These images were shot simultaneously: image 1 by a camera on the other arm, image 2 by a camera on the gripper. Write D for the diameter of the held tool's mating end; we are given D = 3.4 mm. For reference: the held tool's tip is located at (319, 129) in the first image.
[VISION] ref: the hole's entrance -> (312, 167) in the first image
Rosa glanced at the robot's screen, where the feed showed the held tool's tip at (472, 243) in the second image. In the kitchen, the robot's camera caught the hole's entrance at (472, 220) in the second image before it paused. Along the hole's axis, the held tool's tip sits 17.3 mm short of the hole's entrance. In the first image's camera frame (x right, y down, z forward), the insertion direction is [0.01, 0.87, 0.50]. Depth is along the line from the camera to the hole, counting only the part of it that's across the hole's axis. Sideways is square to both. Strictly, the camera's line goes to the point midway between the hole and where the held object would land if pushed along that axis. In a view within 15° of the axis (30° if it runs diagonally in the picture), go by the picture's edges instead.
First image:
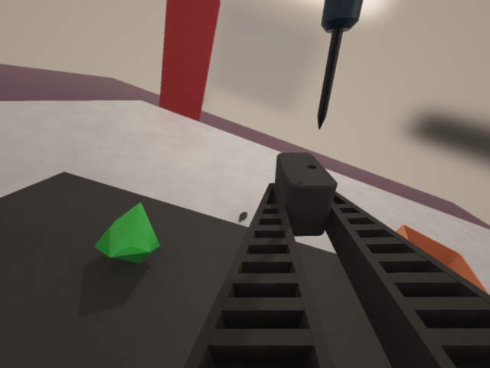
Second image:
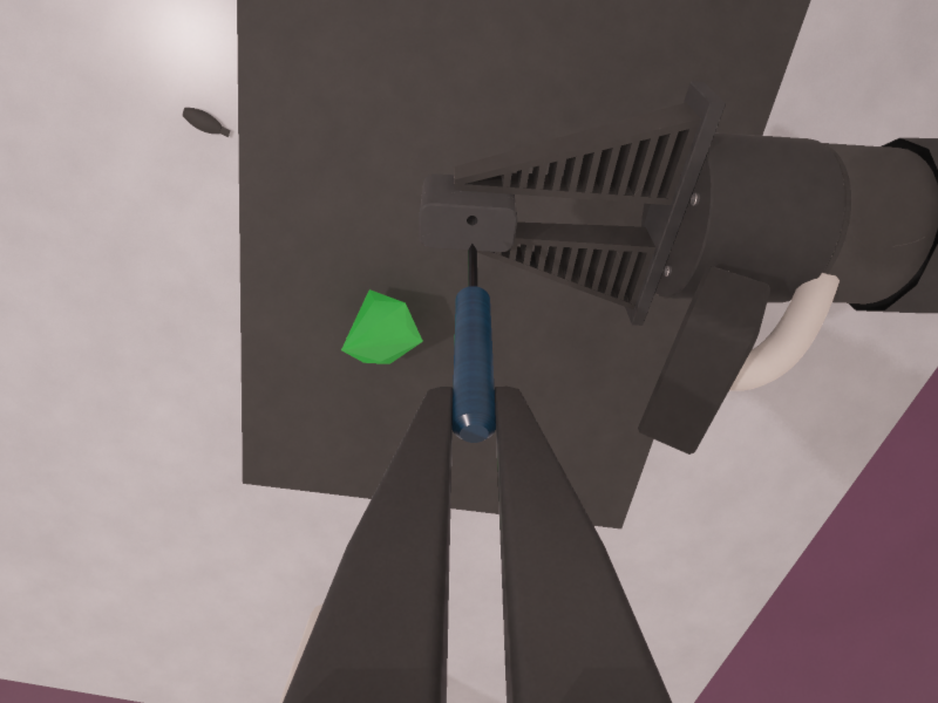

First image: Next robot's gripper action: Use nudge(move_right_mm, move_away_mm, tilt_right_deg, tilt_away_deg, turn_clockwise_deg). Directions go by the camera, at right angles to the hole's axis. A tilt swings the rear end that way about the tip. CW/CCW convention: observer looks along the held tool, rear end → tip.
nudge(0.0, 0.0, 0, 0, 0)
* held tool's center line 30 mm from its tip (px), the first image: (336, 39)
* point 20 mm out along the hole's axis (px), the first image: (320, 123)
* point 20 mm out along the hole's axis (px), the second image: (472, 247)
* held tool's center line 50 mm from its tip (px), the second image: (473, 331)
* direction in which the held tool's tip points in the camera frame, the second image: [0.00, -0.68, 0.73]
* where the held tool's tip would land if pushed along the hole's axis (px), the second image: (472, 220)
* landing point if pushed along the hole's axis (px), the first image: (312, 167)
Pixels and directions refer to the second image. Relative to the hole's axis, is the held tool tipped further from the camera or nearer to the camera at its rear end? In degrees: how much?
0.0°
